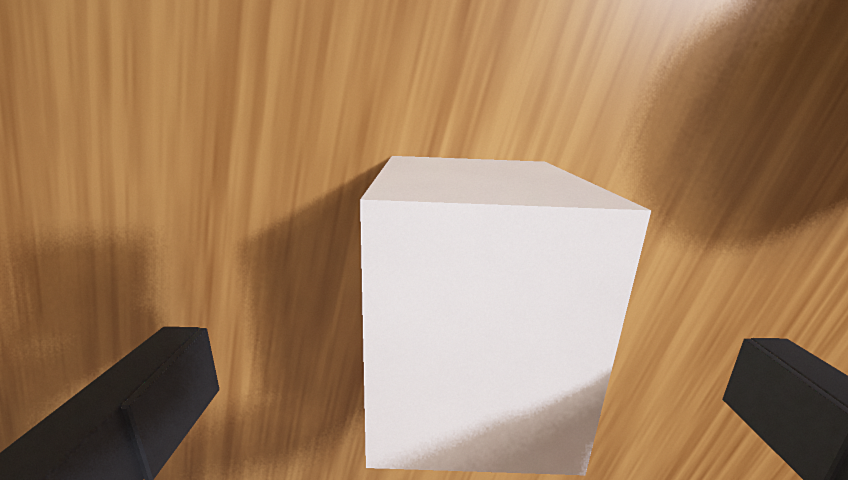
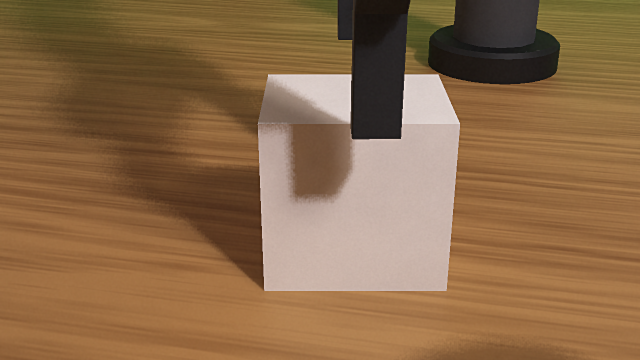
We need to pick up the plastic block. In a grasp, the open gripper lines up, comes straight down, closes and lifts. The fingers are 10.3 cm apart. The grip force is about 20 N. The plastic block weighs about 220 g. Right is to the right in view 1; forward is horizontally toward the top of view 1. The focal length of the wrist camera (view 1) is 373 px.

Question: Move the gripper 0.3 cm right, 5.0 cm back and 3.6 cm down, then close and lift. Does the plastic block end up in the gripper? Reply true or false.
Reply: false

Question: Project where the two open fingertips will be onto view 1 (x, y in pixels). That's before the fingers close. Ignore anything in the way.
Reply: (310, 414) and (617, 420)

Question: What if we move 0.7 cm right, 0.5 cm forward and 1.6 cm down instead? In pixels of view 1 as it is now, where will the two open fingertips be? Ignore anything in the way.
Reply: (278, 298) and (716, 306)

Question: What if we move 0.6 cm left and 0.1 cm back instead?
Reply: (187, 362) and (701, 372)
